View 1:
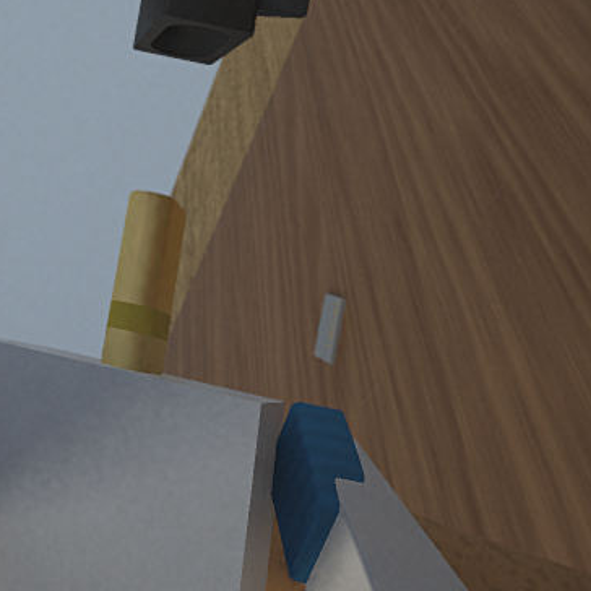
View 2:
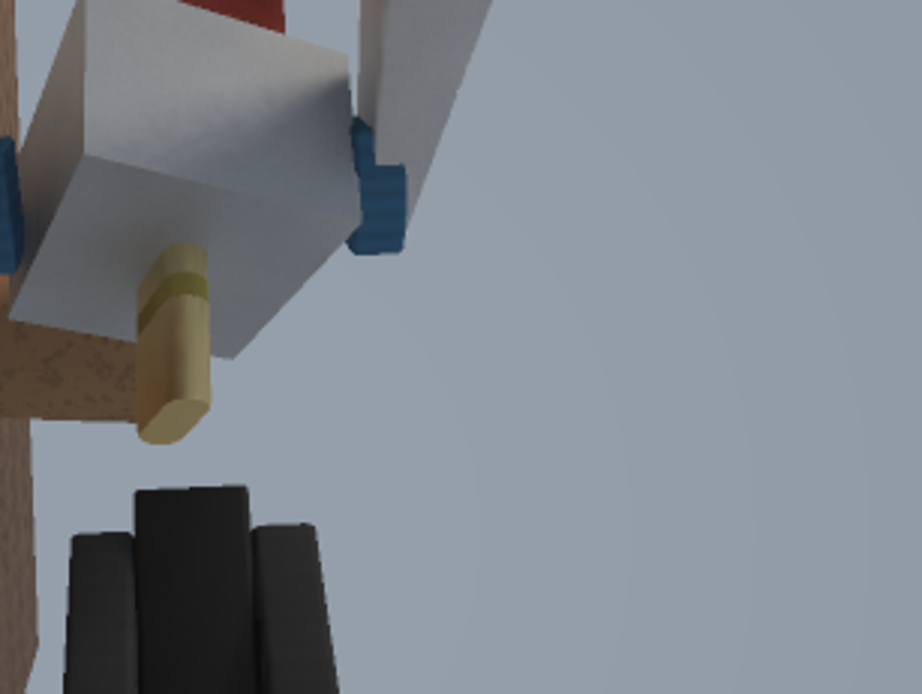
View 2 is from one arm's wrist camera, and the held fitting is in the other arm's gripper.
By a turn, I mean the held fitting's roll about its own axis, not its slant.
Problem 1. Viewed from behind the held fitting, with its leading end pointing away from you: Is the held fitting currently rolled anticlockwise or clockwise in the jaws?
anticlockwise

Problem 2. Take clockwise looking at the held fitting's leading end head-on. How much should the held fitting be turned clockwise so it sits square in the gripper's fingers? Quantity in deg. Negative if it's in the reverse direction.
-24
